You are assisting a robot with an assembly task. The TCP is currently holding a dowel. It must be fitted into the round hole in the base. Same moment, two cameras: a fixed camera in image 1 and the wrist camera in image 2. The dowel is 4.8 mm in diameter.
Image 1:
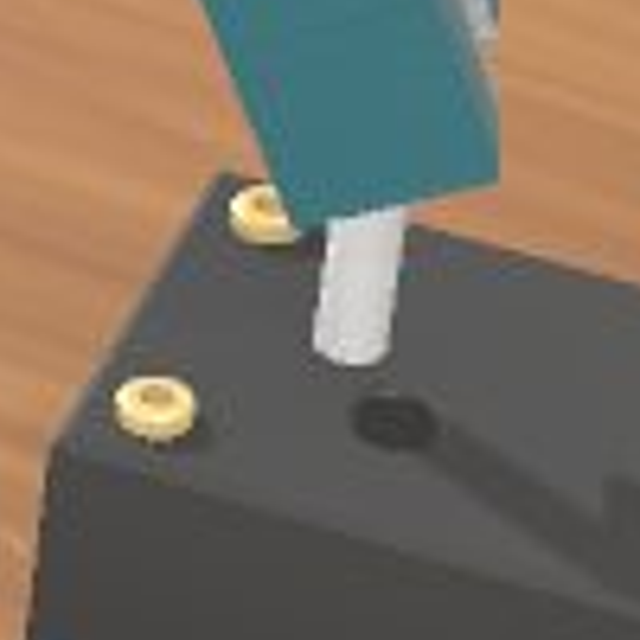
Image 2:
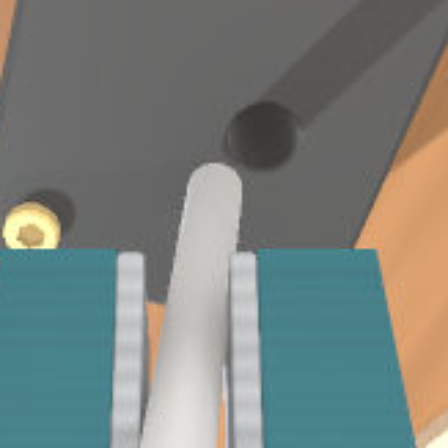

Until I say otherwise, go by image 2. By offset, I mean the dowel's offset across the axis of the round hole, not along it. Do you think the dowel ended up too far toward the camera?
No
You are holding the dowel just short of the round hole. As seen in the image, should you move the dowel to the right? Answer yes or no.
Yes
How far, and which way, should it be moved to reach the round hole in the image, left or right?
4.6 mm right
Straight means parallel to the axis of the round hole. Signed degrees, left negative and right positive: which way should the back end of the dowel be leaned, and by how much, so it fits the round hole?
+5°
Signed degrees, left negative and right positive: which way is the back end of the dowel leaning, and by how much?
-5°
